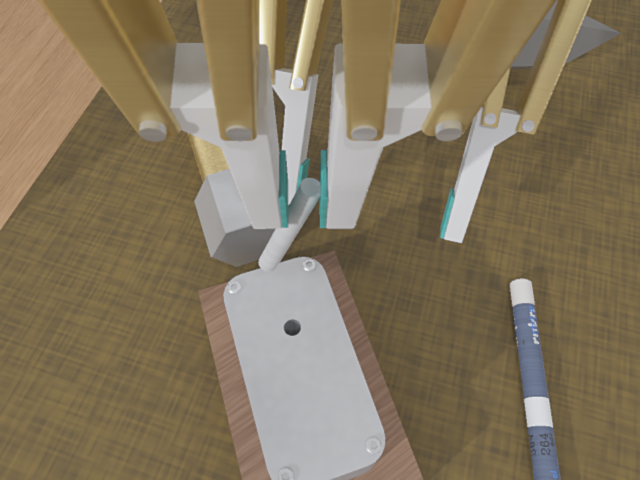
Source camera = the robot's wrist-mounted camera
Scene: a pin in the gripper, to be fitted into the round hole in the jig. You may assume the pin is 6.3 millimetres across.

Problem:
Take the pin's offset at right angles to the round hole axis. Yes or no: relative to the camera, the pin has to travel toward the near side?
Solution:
Yes

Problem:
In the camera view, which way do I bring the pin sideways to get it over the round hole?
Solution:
To the right

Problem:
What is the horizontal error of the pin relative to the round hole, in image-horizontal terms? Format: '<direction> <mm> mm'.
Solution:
left 4.5 mm

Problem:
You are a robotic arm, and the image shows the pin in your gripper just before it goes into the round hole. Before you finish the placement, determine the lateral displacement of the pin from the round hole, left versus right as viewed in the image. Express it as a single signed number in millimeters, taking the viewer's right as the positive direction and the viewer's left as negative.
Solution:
-4.5 mm

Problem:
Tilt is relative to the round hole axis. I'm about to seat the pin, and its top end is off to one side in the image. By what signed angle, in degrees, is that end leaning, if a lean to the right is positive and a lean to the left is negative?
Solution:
20°

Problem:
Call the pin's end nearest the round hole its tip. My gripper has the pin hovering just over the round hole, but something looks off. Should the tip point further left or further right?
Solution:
Further right.
